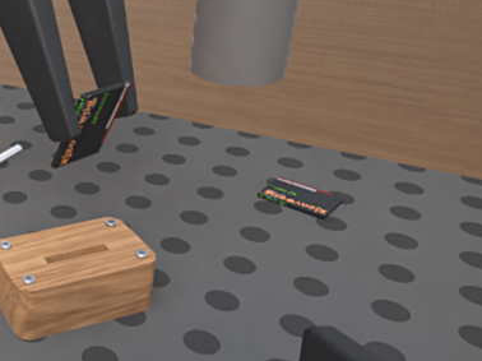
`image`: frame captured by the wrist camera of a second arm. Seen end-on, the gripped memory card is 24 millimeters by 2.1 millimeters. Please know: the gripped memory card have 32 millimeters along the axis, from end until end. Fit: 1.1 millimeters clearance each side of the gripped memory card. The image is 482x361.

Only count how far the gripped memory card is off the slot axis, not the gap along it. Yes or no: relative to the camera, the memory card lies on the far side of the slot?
Yes
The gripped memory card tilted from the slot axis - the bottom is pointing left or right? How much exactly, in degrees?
left, 17.4°
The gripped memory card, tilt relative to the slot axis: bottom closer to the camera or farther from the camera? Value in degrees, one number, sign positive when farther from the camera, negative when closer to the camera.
10.1
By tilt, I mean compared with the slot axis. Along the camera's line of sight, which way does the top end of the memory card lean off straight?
Toward the camera
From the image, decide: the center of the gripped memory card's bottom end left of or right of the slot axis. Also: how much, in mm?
left, 2.5 mm
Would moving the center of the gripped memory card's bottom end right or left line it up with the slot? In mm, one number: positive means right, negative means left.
2.5
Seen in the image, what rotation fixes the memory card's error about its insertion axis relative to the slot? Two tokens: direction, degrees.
clockwise 21.0
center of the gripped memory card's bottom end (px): (74, 159)
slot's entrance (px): (76, 253)
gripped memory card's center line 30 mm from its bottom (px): (105, 93)
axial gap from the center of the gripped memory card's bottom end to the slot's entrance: 38.4 mm
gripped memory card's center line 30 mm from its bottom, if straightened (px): (78, 82)
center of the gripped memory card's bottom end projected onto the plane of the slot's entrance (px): (70, 246)
